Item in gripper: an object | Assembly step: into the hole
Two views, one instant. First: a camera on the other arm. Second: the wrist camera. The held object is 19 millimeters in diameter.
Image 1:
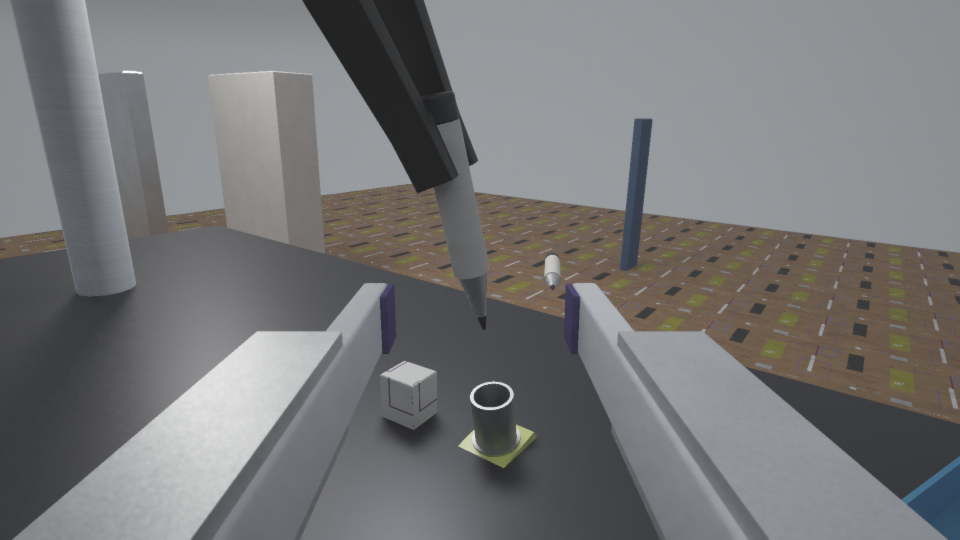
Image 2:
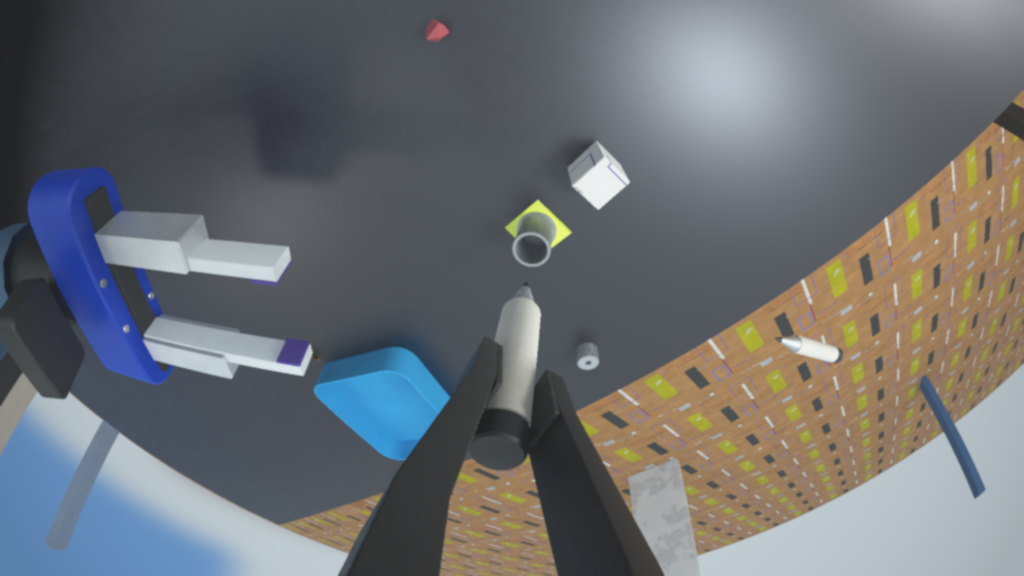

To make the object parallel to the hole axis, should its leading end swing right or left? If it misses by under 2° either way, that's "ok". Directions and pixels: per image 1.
Left
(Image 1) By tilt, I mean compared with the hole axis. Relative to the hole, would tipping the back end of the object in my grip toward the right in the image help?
Yes
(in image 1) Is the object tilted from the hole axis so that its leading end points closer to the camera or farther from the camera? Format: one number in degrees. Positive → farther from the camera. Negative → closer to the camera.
-2.4
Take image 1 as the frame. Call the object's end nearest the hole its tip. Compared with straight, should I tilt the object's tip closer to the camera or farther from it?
Farther from the camera.
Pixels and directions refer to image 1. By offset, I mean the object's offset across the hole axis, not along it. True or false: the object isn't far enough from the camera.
False
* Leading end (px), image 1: [484, 328]
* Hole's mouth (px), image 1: [491, 395]
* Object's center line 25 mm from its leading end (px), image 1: [475, 288]
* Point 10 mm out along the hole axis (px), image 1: [490, 381]
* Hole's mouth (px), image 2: [531, 249]
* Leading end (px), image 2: [526, 283]
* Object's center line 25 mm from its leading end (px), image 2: [522, 304]
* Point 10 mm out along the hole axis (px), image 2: [529, 256]
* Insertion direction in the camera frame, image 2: [0.16, -0.52, 0.84]
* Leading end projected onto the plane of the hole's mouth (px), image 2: [534, 250]
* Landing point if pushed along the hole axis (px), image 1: [490, 393]
